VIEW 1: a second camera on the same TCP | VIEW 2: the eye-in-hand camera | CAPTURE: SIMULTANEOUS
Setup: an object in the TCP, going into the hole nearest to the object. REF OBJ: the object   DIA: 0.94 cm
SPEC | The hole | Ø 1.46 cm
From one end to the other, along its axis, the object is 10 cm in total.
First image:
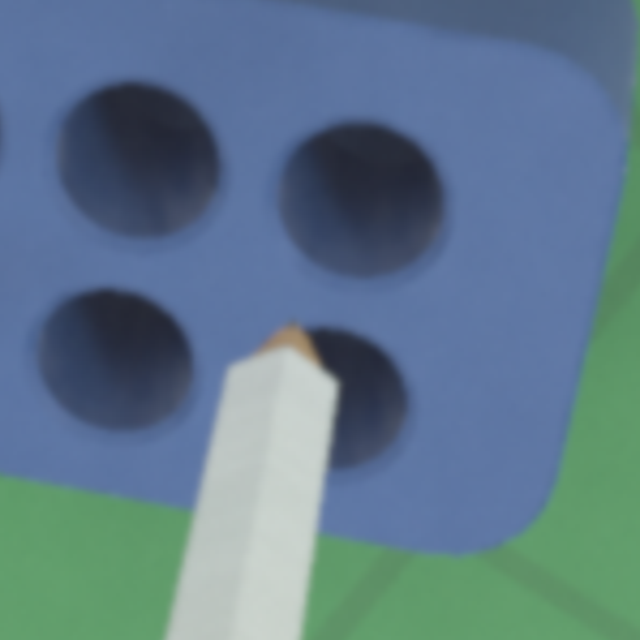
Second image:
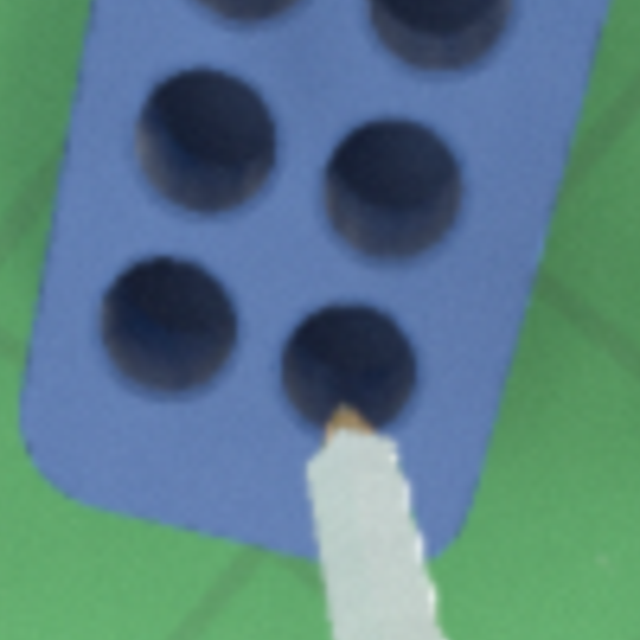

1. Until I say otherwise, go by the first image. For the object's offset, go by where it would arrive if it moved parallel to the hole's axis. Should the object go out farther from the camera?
No

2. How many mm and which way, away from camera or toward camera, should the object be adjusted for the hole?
0.8 mm toward the camera.

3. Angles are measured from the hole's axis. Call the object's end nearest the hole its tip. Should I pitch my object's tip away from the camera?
No.

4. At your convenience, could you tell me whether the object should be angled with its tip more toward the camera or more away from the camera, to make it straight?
Toward

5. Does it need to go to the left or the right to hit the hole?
right

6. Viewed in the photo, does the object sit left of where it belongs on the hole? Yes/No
Yes

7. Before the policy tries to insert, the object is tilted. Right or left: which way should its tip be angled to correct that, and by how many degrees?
Right, 2 degrees
